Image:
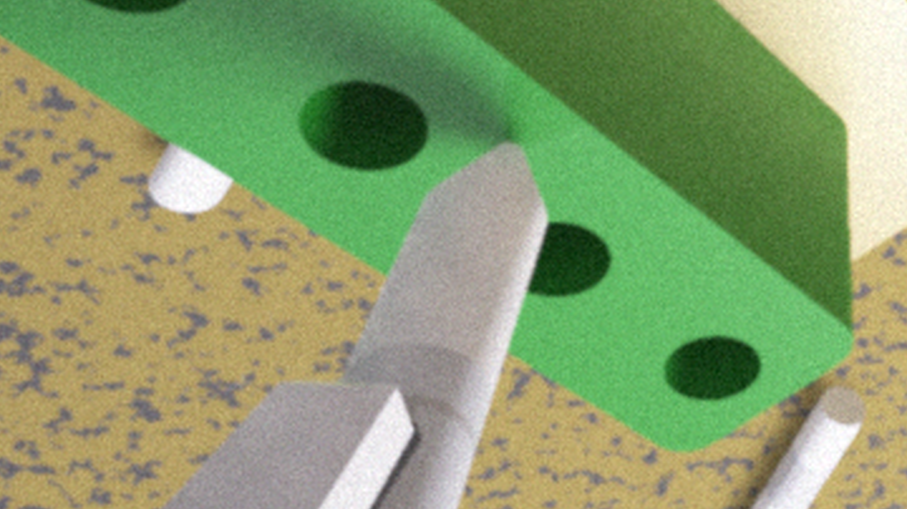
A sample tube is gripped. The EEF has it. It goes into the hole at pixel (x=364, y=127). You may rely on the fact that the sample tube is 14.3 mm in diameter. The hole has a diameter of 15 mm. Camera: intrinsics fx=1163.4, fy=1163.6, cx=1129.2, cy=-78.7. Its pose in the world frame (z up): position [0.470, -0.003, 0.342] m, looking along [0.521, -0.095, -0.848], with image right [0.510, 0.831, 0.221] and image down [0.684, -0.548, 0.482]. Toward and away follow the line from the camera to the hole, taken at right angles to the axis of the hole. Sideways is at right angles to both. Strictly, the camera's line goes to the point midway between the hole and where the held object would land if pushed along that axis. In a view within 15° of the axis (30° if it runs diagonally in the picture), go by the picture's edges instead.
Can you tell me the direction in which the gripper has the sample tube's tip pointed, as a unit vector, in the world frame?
[0.03, -0.02, -1.00]
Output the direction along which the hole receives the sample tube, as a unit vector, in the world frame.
[0.00, 0.00, -1.00]
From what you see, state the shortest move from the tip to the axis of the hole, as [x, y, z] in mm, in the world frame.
[-13.7, -11.1, 0.0]
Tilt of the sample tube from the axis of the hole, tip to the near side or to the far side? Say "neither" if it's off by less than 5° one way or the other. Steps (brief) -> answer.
If it were straight, the sample tube would be seen about 41° from end-on
It's seen about 39° from end-on
Its rear end leans 41 - 39 = 2° to the near side, so its tip points to the far side
Final answer: neither
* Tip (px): (509,153)
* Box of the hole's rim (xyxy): [298, 81, 428, 171]
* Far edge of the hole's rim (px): (347,168)
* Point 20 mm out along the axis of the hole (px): (307,235)
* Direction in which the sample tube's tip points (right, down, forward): [-0.22, -0.45, 0.86]
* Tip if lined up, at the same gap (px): (359,137)
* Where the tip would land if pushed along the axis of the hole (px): (512,143)
